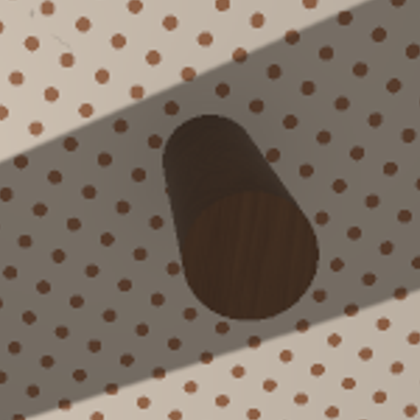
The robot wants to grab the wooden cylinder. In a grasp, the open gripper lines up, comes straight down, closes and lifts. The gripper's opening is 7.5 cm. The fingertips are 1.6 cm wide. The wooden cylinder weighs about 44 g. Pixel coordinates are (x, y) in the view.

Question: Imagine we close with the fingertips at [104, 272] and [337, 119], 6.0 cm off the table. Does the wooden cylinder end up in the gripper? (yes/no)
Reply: yes
